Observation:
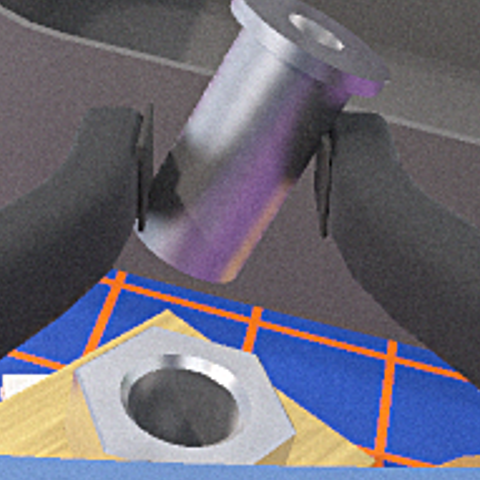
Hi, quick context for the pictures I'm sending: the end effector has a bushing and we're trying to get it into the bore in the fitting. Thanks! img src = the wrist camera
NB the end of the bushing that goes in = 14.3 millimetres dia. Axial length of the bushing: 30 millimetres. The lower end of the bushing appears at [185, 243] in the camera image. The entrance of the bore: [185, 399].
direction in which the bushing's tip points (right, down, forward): [-0.47, 0.81, 0.36]

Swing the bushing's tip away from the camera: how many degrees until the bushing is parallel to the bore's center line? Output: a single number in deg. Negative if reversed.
10

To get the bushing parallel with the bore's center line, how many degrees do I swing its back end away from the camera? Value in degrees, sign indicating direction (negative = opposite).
-10
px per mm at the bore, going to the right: 7.9
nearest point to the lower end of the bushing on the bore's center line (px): [221, 261]
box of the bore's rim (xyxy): [129, 360, 241, 440]
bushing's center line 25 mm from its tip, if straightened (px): [227, 59]
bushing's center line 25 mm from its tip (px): [293, 68]

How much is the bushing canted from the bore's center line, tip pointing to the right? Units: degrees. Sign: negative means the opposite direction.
-17

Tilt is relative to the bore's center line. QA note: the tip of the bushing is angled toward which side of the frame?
Left

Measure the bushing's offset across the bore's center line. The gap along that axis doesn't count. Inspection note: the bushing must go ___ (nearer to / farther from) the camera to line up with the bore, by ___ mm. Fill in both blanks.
Nearer to, 1.8 mm

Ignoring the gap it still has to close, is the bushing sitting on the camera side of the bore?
No
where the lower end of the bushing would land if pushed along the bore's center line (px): [153, 381]
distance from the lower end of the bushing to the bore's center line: 4.9 mm
